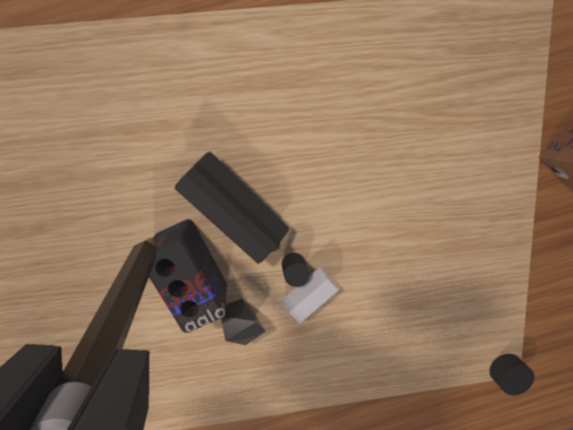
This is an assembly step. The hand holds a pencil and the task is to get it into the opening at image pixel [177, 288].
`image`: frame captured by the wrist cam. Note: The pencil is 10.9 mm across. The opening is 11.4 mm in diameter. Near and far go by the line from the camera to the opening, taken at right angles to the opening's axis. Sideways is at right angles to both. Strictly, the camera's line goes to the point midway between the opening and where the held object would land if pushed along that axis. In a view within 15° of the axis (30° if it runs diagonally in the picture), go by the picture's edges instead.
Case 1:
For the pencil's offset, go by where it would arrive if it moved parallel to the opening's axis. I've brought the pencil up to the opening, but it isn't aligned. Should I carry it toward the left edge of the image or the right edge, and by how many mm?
The right edge, 23.2 mm
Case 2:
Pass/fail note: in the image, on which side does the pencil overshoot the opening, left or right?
Left
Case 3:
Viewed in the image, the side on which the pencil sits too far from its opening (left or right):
Left
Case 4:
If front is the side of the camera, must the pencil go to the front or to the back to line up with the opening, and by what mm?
To the back, 34.9 mm.
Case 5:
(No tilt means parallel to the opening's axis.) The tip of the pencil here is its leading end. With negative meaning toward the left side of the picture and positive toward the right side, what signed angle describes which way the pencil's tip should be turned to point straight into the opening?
+3°
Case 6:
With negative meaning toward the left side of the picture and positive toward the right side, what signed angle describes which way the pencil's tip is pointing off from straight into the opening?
-3°
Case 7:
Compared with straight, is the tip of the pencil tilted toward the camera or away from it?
The tip is tilted 3° away from the camera.
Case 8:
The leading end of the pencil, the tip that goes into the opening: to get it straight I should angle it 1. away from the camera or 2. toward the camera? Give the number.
2
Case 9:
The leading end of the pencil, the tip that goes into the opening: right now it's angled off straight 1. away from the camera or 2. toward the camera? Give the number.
1
